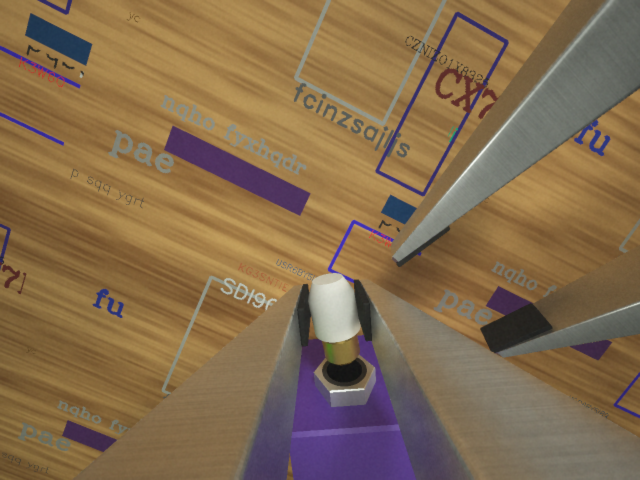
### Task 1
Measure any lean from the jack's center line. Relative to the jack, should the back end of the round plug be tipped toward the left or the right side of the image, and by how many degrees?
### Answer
Toward the right side, 6 degrees
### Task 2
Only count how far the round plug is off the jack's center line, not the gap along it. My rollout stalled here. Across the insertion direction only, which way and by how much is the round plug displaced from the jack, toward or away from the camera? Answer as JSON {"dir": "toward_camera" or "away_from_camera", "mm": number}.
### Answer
{"dir": "toward_camera", "mm": 4}
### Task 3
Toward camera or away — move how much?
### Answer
4 mm away from the camera.
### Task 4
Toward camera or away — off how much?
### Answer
4 mm toward the camera.
